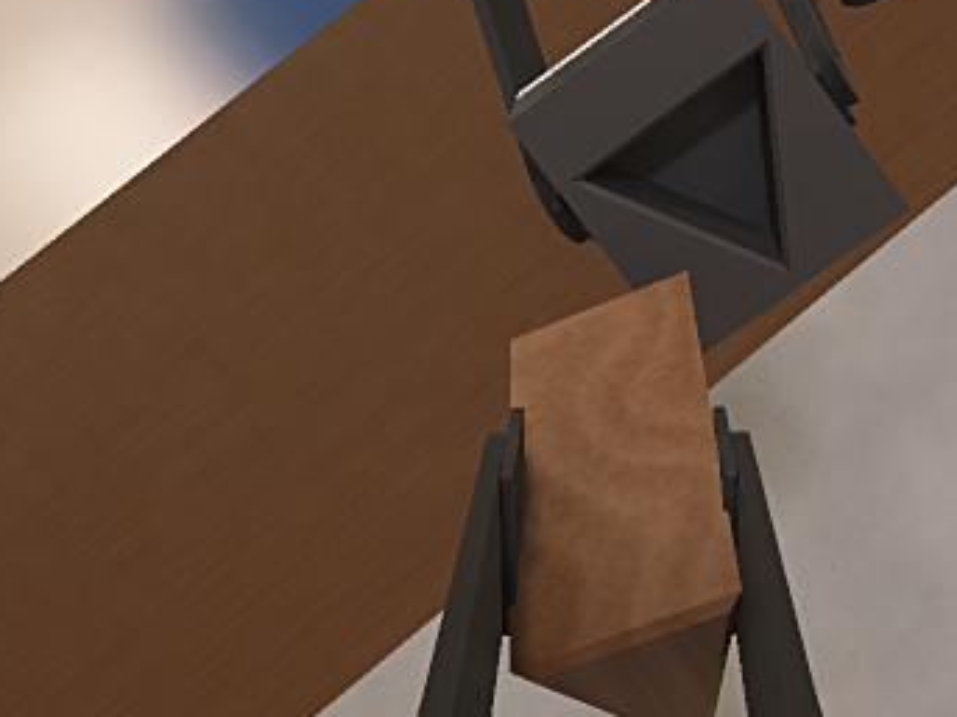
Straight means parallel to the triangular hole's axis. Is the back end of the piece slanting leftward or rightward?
It slants rightward.
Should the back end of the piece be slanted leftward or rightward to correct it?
It should be slanted leftward.
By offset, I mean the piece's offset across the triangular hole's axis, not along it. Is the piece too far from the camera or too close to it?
Too far from the camera, by 22 mm.
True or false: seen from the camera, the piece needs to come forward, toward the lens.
True
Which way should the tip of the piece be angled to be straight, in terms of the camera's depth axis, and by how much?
Away from the camera, 21°
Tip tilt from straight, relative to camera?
21° toward the camera.
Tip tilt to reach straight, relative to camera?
21° away from the camera.
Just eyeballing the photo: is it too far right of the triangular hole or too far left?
It's too far left.
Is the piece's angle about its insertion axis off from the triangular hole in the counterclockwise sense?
No.
